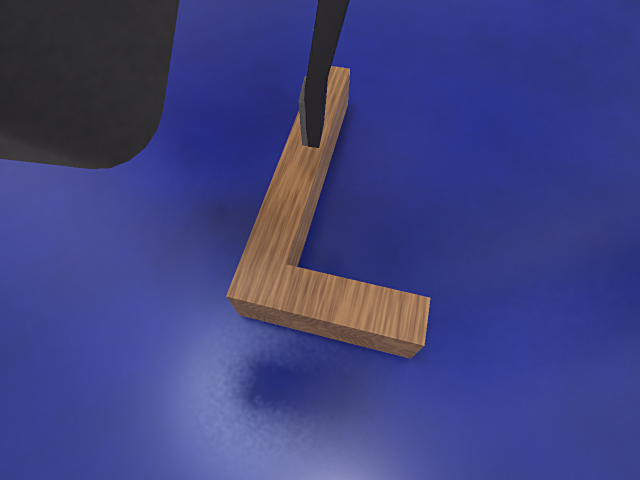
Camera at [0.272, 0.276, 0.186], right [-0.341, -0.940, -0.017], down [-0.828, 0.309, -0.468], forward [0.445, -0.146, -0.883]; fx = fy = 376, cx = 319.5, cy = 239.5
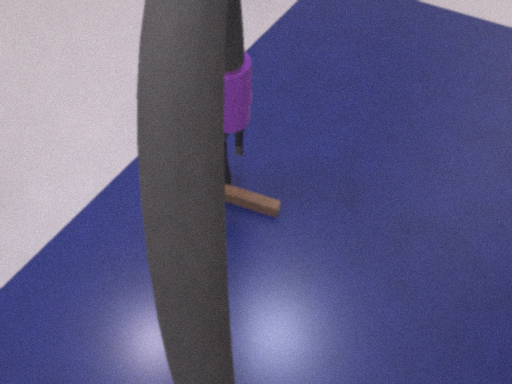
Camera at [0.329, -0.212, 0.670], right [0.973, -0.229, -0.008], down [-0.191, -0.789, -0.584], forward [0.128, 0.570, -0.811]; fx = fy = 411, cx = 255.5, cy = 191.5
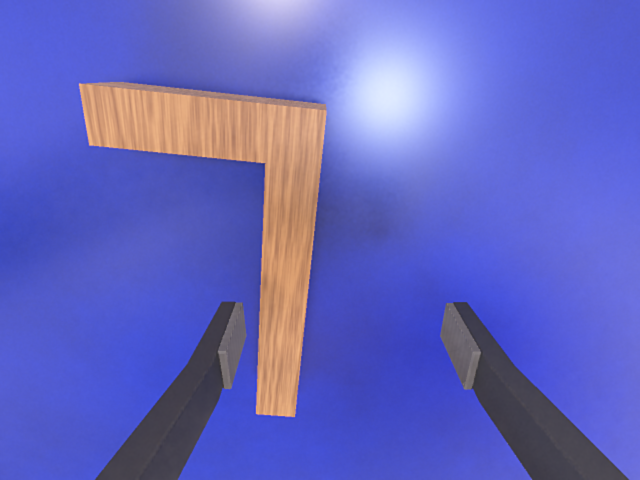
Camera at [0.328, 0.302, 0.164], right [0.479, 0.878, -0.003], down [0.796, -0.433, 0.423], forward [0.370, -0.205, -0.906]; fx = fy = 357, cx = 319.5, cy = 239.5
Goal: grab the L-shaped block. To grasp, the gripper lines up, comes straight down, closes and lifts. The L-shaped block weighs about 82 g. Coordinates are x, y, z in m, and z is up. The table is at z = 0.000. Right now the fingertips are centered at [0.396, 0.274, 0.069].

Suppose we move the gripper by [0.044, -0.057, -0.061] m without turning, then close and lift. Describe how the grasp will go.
It's held firmly, and lifts cleanly.
